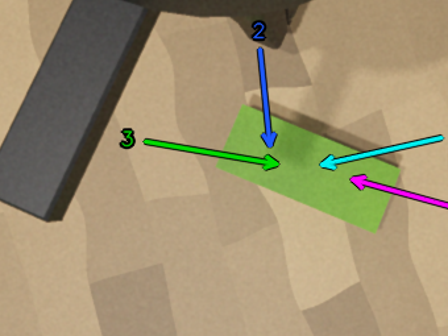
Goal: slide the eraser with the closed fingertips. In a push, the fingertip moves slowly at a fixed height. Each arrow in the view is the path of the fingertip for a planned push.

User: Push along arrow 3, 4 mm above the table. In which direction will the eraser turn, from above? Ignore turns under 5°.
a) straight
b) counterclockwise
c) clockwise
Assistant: a
